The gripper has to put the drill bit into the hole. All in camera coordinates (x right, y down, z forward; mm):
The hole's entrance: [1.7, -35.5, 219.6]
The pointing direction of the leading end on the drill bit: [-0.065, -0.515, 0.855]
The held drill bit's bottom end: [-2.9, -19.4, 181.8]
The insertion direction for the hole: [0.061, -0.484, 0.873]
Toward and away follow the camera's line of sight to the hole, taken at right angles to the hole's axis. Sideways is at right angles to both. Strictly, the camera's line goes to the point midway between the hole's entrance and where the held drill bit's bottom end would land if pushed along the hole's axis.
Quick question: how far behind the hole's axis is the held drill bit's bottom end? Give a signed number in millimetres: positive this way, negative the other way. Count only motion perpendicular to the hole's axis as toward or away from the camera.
-4

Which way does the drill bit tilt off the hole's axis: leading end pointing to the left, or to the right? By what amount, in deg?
left, 7 deg

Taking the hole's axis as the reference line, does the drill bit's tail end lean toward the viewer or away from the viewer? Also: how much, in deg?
away, 1 deg

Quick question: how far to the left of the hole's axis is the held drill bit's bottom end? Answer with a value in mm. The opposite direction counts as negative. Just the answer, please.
3
